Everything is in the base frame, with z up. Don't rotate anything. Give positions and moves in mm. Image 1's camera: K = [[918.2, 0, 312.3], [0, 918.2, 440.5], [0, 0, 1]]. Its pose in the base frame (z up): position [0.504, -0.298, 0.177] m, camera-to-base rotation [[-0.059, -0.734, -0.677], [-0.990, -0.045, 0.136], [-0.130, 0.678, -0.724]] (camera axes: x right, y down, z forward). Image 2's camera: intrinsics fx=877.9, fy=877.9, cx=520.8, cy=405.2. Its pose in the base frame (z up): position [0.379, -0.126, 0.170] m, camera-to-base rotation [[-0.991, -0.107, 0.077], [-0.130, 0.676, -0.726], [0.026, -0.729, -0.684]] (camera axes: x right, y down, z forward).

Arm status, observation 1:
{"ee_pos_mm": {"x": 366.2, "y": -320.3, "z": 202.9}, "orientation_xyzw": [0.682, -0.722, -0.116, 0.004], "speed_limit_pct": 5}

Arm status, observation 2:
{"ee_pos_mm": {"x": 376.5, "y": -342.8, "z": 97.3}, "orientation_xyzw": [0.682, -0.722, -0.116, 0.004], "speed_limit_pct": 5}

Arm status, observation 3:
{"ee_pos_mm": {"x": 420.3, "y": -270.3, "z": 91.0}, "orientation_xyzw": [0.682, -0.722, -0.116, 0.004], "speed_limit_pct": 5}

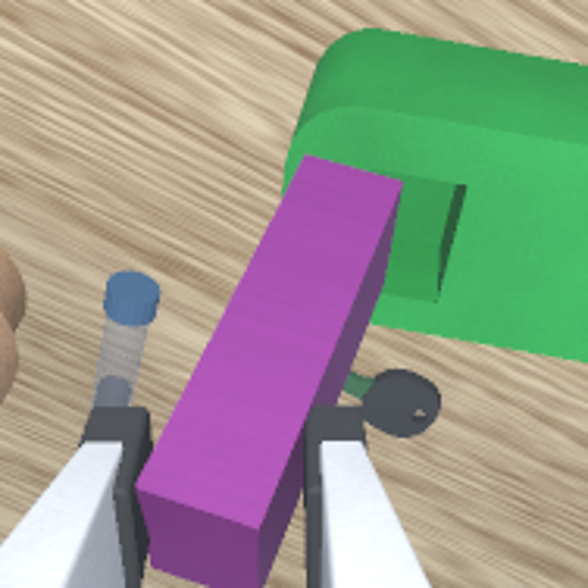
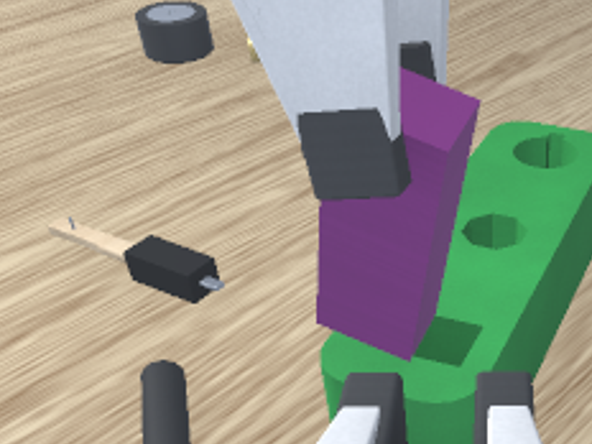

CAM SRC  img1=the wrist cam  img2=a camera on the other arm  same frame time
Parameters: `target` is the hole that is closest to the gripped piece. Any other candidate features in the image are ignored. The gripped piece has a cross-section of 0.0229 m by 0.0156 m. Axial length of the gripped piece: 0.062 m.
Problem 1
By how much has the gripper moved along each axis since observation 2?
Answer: {"x": 43.8, "y": 72.5, "z": -6.3}
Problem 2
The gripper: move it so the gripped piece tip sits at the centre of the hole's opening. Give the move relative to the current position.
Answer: {"x": -9.2, "y": -8.7, "z": -10.8}
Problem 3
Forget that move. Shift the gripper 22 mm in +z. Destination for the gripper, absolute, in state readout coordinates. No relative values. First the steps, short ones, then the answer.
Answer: Now at {"x": 420.3, "y": -270.3, "z": 91.0}
Move by {"x": 0.0, "y": 0.0, "z": 22.0}
x: 420.3 + 0.0 = 420.3
y: -270.3 + 0.0 = -270.3
z: 91.0 + 22.0 = 113.0
So: {"x": 420.3, "y": -270.3, "z": 113.0}
